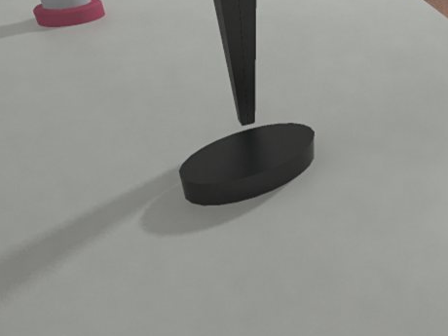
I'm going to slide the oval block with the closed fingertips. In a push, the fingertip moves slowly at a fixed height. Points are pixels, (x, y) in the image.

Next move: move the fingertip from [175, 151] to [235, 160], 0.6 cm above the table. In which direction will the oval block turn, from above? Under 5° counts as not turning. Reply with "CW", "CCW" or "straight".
straight
